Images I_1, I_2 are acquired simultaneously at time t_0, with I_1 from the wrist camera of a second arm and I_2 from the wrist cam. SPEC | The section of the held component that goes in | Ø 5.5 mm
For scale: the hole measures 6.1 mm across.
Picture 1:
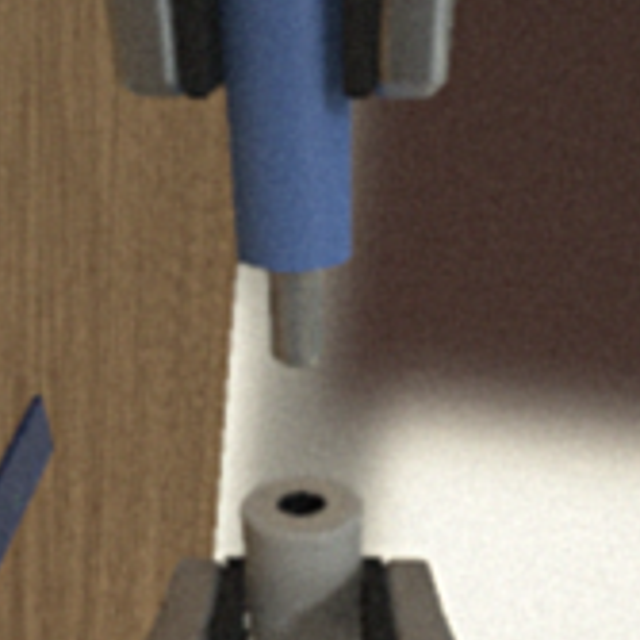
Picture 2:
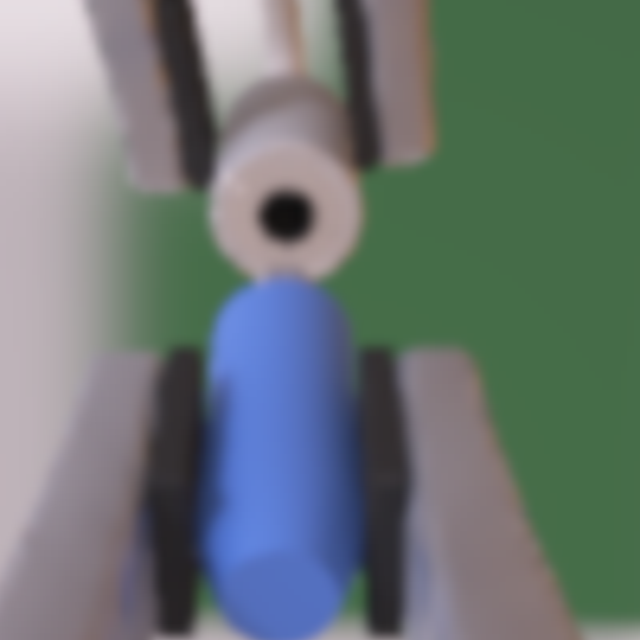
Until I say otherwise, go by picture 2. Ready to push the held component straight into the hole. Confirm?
Yes. It's lined up and straight, so slide it straight in.
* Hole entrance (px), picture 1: x=301, y=504
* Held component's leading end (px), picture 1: x=297, y=360
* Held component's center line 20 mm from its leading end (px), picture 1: x=290, y=153
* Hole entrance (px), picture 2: x=287, y=216
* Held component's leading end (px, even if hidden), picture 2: x=285, y=289
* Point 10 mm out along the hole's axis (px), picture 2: x=286, y=255
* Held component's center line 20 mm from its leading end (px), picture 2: x=283, y=393
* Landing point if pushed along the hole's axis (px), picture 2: x=286, y=217
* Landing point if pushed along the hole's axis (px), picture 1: x=301, y=503
